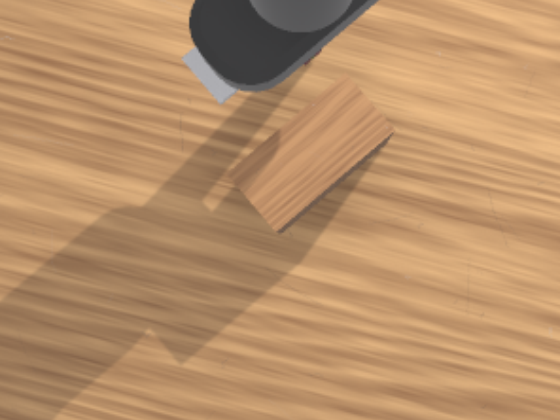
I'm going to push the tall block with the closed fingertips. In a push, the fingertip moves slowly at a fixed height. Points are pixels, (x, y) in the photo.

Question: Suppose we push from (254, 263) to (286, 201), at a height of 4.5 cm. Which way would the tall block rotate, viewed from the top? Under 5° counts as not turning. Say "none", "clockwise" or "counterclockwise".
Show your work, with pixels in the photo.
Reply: In the photo, it goes mostly up.
The center of mass is at (311, 157).
The push's line passes through the center of mass.
Pushing up, through the center of mass, slides it with almost no turn.
Answer: none
